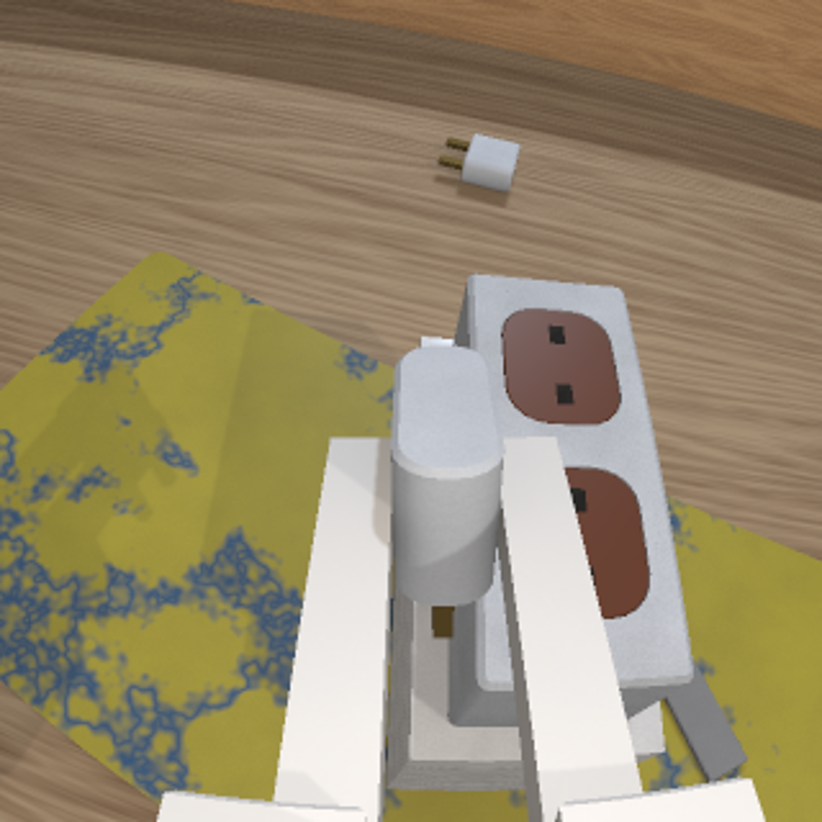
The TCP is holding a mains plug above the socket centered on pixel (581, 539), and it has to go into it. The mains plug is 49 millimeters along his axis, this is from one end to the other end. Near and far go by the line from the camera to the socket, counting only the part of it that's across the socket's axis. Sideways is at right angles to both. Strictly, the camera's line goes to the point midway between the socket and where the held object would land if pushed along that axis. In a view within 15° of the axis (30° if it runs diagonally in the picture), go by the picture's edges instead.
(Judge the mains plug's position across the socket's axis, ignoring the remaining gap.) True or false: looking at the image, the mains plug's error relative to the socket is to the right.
False
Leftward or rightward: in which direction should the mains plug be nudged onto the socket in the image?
Rightward
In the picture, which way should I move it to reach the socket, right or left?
right
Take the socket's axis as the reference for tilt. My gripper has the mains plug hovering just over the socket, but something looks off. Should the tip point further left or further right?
Further left.
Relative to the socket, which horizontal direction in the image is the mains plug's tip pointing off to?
Right
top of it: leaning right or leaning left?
left
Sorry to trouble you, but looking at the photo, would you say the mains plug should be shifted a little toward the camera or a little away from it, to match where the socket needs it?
away
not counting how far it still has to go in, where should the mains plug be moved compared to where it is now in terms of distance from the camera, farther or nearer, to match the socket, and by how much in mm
farther, 34.4 mm
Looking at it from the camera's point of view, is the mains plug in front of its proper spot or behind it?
front
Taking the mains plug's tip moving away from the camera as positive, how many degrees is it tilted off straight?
-16°
